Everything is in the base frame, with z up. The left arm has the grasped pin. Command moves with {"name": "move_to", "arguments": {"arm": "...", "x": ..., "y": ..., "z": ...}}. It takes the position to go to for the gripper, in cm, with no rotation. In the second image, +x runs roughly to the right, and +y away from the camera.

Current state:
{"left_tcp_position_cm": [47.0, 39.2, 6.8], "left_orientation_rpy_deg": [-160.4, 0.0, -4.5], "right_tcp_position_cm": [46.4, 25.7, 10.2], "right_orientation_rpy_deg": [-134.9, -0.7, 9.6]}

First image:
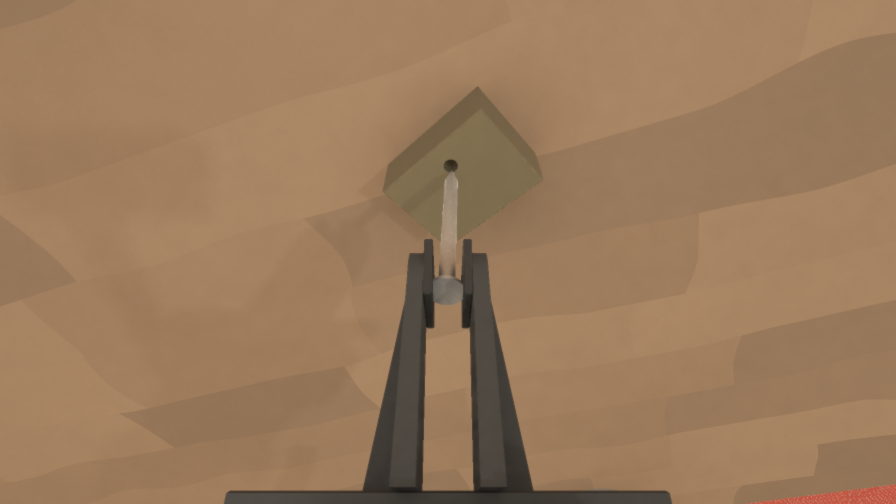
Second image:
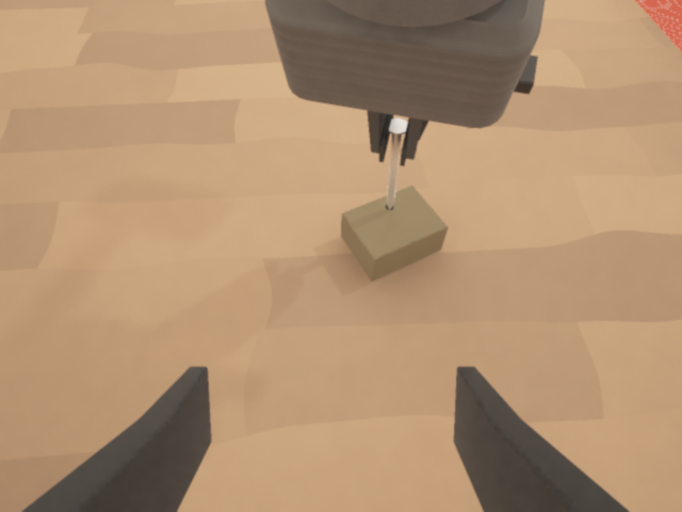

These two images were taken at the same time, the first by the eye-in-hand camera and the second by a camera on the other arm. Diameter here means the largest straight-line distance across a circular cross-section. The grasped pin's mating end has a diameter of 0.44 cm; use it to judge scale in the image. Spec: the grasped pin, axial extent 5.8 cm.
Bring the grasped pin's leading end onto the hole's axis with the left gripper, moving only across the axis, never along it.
{"name": "move_to", "arguments": {"arm": "left", "x": 47.0, "y": 39.4, "z": 6.8}}
